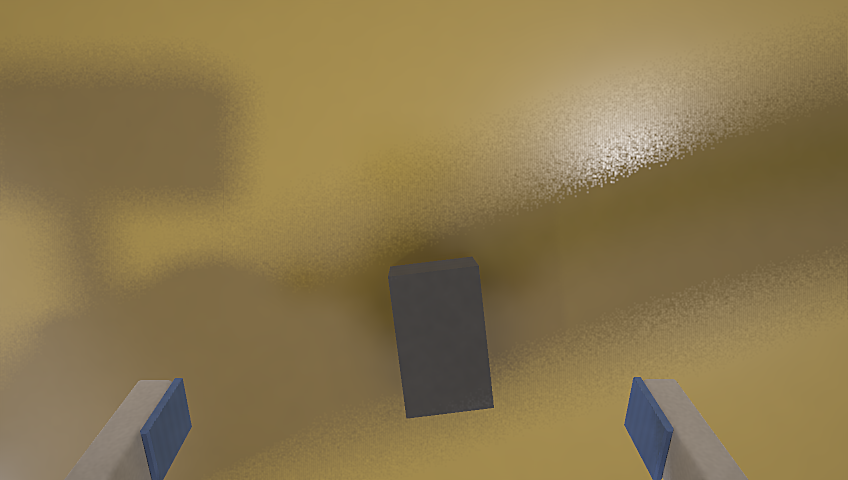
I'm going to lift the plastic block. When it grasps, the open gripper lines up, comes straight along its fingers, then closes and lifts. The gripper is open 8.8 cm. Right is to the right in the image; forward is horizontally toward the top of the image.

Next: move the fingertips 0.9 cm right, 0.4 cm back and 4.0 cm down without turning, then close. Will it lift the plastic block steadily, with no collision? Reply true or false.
false
